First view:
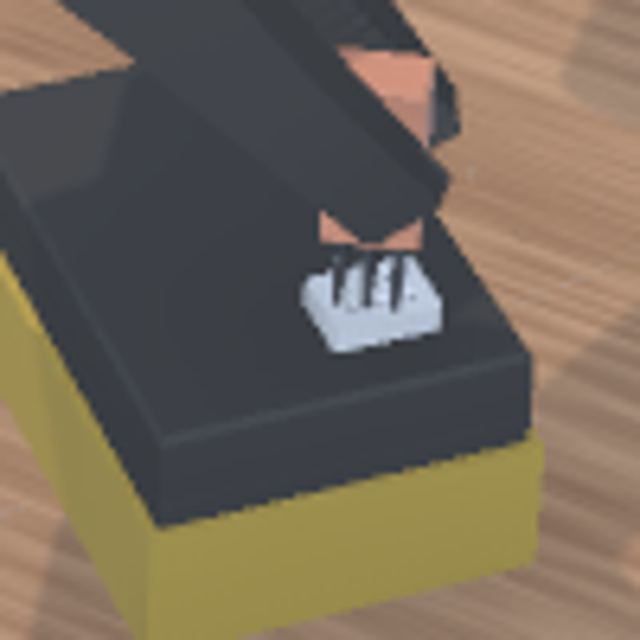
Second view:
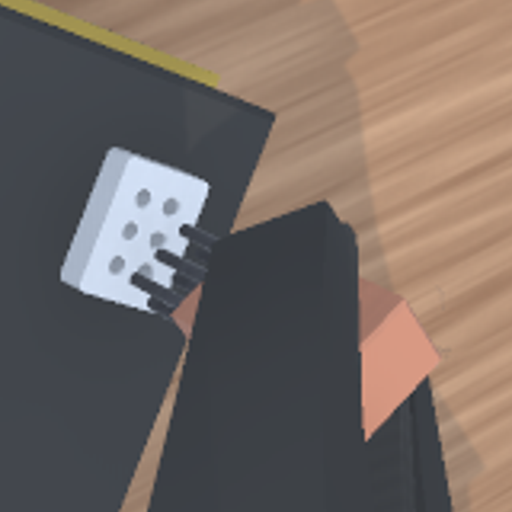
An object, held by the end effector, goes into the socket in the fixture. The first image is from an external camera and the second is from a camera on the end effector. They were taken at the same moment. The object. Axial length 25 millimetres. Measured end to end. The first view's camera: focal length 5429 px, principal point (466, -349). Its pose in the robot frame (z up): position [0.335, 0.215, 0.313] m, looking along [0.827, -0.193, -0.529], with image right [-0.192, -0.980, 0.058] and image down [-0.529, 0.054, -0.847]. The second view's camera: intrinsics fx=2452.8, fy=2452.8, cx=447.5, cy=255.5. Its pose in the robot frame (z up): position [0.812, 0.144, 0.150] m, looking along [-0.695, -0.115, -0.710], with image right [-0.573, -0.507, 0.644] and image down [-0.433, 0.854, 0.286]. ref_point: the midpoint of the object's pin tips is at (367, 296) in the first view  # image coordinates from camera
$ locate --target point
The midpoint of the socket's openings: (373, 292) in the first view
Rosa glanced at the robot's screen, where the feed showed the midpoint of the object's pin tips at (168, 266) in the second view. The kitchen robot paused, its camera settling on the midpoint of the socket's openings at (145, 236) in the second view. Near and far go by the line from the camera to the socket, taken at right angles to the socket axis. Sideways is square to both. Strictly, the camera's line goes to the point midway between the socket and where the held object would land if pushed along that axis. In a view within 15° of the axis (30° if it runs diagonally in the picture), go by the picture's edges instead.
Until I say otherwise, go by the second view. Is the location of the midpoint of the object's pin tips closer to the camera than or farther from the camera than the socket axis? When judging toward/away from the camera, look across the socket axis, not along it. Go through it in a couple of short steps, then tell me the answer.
The second view: tip at (168, 266), socket at (145, 236)
The first view: tip at (367, 296), socket at (373, 292)
Let g be the gap along the axis, d the offset away from the second view's camera, and s the offset downward in the second view
s ≈ 1.2 mm
In the second view it looks 2.5 mm out along the axis: 0.62 g + 0.79 d = 2.5
In the first view it looks -0.4 mm out along the axis: 0.78 g - 0.6 d - 0.19 s = -0.4
Solving: g = 1.4 mm, d = 2.1 mm
So: Farther

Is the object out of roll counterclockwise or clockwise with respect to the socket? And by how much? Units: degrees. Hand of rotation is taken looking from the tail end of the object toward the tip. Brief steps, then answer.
Across its tip, its midline runs from (140, 294) to (196, 238)
Matched to the socket, that would run from (153, 303) to (183, 228)
So it's rolled about 30° clockwise
So: 30° clockwise

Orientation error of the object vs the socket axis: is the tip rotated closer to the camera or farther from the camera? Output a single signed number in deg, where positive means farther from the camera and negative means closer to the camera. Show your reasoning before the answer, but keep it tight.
If it were straight, the object would be seen about 39° from end-on
It's seen about 39° from end-on
Its tail end leans 39 - 39 = 0°
So: 0
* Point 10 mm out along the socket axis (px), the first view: (379, 202)
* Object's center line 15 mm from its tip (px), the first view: (376, 160)
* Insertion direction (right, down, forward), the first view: [-0.06, 0.85, 0.53]
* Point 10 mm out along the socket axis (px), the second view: (226, 277)
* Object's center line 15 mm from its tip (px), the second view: (294, 330)
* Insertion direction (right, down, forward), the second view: [-0.64, -0.29, 0.71]
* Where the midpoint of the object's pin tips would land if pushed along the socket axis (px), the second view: (157, 260)
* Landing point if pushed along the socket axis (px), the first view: (367, 308)

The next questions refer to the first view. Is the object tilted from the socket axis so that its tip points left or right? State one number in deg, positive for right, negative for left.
0
